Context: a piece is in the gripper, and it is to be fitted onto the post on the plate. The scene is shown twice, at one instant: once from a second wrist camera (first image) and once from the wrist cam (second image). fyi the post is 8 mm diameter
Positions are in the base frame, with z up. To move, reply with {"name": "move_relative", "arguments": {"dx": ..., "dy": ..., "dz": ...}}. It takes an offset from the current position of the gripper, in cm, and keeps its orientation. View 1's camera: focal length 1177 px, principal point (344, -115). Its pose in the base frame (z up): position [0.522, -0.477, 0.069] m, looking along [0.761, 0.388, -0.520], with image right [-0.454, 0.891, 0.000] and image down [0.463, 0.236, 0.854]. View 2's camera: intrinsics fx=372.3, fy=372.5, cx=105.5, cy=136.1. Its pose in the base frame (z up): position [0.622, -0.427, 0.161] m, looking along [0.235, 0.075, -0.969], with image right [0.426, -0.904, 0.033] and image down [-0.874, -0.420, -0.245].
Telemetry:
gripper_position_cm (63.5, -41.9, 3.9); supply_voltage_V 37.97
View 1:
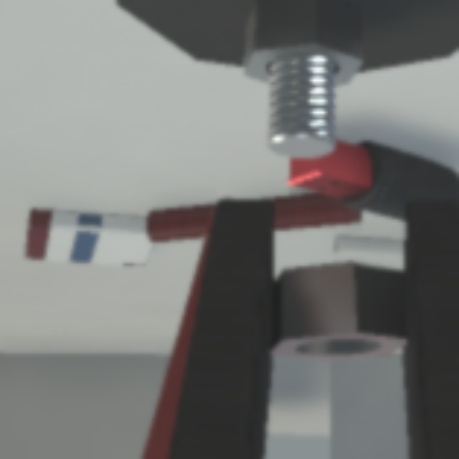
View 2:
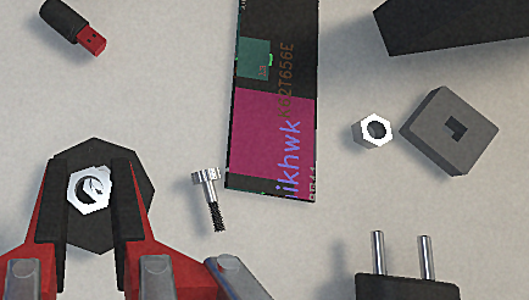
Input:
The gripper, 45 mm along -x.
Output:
{"name": "move_relative", "arguments": {"dx": -4.5, "dy": 0.0, "dz": 0.0}}

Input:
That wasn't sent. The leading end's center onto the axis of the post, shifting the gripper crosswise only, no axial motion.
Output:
{"name": "move_relative", "arguments": {"dx": 0.7, "dy": -0.1, "dz": 0.0}}
